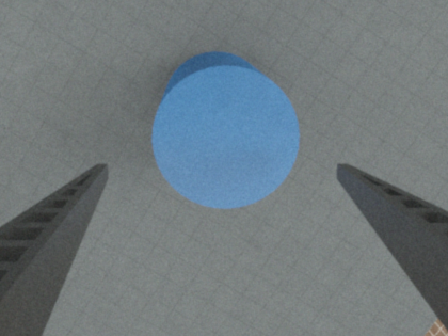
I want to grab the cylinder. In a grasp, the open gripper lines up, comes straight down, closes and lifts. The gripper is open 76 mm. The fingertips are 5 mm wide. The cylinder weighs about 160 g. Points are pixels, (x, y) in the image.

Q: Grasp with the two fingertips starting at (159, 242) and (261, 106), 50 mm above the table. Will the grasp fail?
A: Yes
